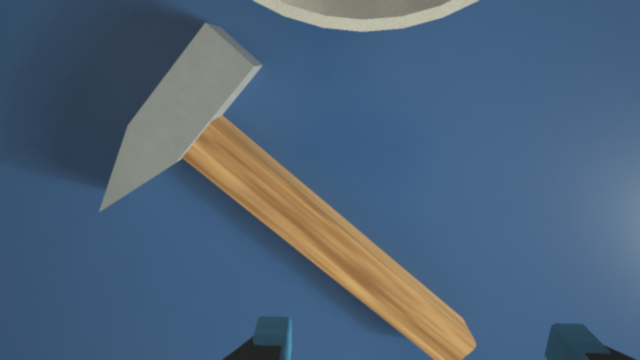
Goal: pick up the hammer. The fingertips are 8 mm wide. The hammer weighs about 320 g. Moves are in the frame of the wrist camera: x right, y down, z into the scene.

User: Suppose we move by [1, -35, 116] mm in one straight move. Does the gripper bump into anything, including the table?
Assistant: Yes

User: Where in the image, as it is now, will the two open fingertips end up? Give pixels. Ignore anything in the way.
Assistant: [307, 188] and [427, 191]

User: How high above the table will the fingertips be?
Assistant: -30 mm
